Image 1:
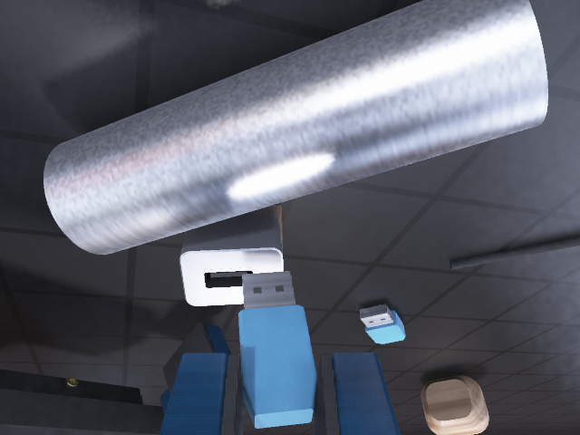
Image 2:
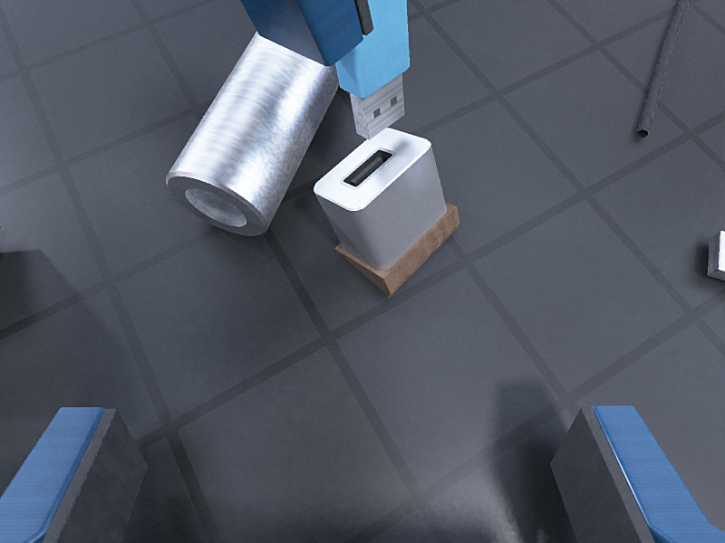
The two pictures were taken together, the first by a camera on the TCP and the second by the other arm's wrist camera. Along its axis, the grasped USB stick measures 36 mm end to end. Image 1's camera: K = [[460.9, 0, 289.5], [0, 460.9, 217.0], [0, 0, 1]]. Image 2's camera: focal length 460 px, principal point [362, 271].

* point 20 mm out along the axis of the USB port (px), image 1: [225, 333]
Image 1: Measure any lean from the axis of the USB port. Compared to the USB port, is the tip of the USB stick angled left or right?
Left.
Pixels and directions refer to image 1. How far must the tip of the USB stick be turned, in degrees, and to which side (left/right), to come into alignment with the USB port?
4 degrees, right
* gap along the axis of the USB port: 5 mm
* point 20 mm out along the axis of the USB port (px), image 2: [338, 90]
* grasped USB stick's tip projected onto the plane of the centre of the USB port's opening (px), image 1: [265, 267]
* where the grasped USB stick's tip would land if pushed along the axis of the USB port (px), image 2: [386, 140]
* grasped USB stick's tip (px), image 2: [381, 124]
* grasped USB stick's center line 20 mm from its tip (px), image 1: [274, 346]
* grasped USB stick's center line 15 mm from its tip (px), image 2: [373, 65]
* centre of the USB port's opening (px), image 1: [228, 279]
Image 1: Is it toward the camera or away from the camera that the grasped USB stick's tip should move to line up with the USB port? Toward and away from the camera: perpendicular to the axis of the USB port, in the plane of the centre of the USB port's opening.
away
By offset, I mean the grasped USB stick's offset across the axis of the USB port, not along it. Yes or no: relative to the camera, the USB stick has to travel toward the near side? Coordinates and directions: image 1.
No
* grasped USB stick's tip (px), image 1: [266, 277]
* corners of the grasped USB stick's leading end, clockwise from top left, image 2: [356, 133], [392, 107], [405, 114], [369, 141]
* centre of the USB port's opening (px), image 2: [367, 168]
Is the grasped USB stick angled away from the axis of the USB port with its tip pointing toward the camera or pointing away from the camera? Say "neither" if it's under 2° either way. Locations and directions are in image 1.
toward
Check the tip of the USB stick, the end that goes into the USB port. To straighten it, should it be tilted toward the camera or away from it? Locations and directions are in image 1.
Away from it
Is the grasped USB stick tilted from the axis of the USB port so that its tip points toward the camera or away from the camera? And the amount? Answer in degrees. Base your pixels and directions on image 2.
7° away
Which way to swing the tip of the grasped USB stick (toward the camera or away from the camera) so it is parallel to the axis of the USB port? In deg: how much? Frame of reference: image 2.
7° toward
